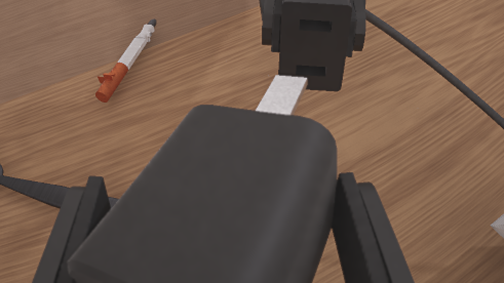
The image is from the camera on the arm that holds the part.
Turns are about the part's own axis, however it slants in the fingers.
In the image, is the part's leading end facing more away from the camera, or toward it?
away

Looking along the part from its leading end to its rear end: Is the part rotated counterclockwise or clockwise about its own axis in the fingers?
clockwise
